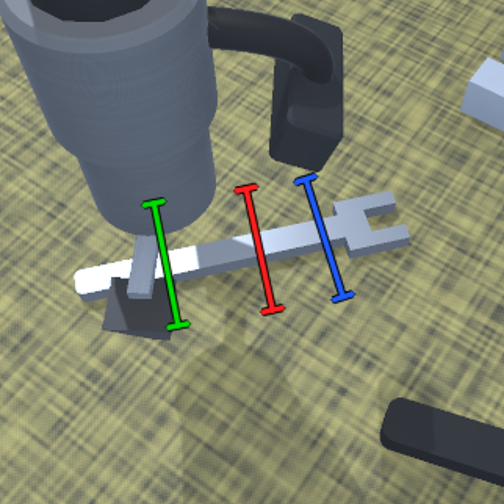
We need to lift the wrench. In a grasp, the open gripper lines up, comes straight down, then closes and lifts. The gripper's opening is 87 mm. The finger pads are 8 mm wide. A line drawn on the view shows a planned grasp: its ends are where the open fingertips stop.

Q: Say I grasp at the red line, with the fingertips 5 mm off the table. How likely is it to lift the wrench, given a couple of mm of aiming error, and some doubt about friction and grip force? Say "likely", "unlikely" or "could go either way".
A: likely
